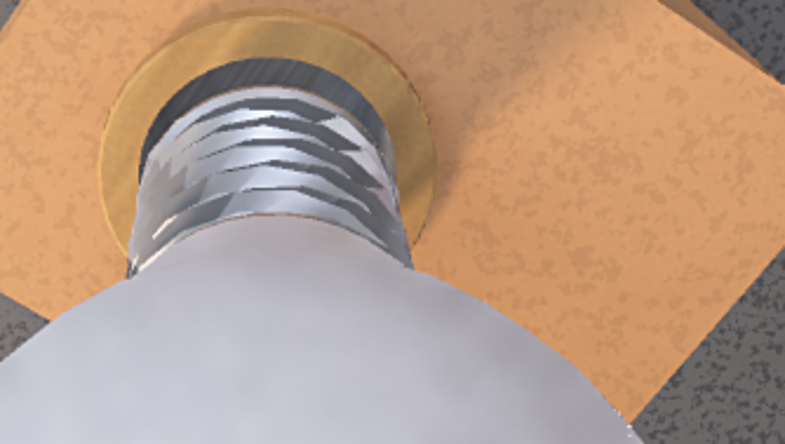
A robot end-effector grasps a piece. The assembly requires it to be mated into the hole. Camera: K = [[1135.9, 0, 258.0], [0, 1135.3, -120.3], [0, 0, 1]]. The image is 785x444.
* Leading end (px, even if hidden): [267, 197]
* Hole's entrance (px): [267, 177]
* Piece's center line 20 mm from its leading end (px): [271, 317]
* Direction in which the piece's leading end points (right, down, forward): [-0.01, -0.23, 0.97]
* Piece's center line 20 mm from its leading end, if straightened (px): [271, 318]
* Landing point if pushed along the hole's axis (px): [266, 176]
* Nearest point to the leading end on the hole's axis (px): [268, 197]
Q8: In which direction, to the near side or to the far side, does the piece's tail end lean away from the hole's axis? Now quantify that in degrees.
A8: 0°
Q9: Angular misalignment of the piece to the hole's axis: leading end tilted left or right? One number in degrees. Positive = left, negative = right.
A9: 0
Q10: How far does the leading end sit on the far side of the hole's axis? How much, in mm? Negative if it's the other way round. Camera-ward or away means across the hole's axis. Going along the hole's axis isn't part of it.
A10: -0.1
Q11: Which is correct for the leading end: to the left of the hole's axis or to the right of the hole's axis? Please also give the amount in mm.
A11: 0.1 mm left
